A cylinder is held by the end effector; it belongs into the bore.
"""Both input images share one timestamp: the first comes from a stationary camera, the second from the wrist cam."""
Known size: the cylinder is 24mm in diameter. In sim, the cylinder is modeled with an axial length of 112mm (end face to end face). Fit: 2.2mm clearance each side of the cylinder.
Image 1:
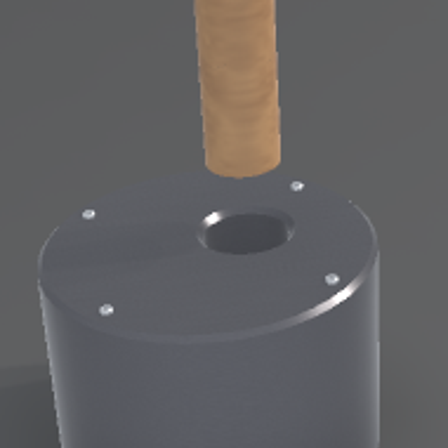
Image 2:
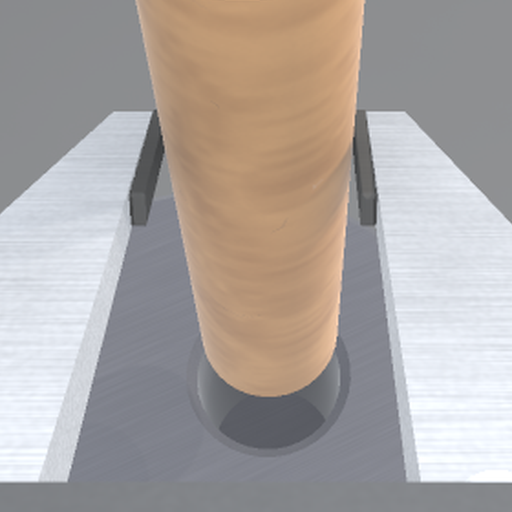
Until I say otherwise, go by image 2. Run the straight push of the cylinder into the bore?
Yes. It's lined up and straight, so push it straight in.
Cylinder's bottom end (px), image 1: (243, 159)
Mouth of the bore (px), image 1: (245, 229)
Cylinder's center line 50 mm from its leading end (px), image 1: (234, 8)
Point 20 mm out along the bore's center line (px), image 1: (242, 173)
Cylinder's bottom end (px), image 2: (269, 330)
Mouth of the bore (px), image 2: (268, 373)
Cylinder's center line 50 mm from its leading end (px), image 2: (262, 199)
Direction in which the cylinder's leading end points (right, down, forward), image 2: [0.00, 0.56, 0.83]
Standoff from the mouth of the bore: 25.4 mm
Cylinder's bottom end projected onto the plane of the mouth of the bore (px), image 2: (272, 376)
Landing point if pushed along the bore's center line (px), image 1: (247, 230)
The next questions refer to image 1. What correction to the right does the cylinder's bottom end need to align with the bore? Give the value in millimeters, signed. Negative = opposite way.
-0.5
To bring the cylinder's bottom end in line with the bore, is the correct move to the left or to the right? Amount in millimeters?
Left, 0.5 mm
